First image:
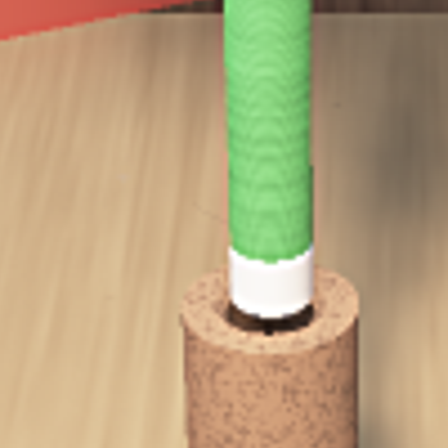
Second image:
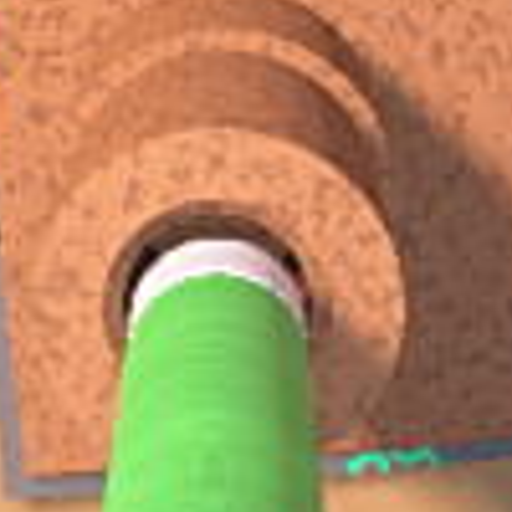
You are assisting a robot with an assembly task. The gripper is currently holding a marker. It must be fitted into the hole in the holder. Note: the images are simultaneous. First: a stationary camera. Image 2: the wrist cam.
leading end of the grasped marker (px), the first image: [272, 298]
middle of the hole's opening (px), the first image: [270, 304]
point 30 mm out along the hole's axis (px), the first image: [267, 156]
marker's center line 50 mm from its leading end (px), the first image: [268, 42]
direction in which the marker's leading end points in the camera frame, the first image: [0.04, 0.80, 0.60]
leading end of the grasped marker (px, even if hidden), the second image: [217, 319]
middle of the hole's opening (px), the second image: [217, 310]
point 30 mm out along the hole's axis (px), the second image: [212, 419]
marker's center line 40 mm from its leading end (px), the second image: [215, 478]
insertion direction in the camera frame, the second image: [-0.01, -0.05, 1.00]
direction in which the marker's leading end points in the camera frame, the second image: [-0.01, -0.05, 1.00]
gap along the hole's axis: 1 mm
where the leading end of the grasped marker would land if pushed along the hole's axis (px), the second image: [218, 315]
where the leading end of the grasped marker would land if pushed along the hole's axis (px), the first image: [272, 303]
